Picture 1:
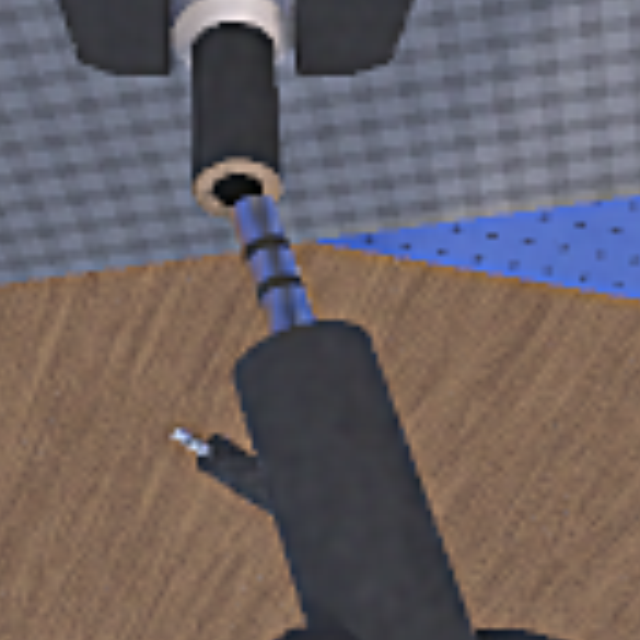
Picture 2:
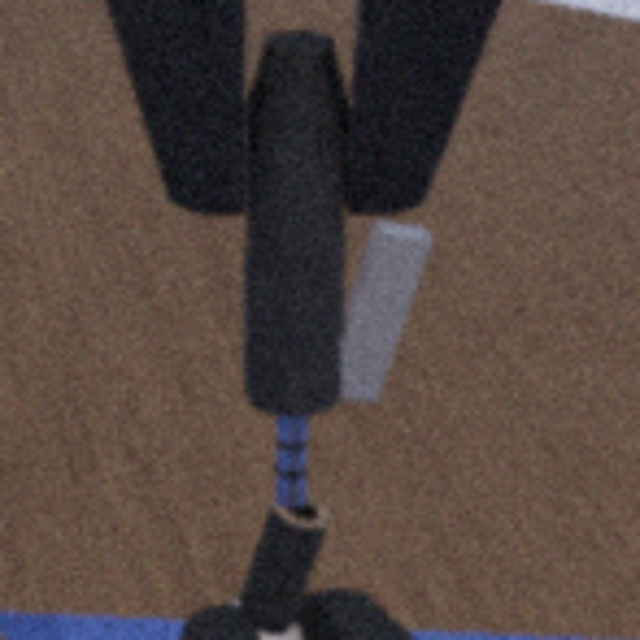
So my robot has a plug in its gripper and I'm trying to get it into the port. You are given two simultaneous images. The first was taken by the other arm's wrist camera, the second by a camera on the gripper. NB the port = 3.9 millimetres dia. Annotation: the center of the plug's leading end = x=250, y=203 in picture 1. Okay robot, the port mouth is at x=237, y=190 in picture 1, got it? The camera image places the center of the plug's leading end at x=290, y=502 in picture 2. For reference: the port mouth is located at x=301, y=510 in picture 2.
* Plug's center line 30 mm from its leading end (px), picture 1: x=368, y=562
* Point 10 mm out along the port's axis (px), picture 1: x=240, y=293
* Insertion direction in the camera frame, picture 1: [0.00, -0.73, 0.68]
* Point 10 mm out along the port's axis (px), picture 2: x=327, y=435
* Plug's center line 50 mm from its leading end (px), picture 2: x=298, y=72
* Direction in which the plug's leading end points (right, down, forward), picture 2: [-0.01, 0.90, 0.43]
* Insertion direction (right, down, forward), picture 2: [-0.27, 0.88, 0.40]
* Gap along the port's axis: 0.5 mm
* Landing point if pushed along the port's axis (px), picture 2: x=289, y=505
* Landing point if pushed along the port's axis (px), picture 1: x=250, y=198
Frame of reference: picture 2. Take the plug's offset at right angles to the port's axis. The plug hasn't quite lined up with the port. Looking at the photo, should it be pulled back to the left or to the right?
It should be pulled back to the right.
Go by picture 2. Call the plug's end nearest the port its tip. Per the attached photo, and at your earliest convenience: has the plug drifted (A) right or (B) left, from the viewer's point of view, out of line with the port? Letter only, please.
B
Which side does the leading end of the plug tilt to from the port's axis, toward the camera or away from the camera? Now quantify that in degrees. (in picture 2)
Away, 4°
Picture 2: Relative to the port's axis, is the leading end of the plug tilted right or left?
Right
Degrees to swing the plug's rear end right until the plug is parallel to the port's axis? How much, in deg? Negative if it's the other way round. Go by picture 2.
15
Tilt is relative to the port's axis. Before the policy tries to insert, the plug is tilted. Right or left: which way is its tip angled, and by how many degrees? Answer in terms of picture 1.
Left, 13 degrees
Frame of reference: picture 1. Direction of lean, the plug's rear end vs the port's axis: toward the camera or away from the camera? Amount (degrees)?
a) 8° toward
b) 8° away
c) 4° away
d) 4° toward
b
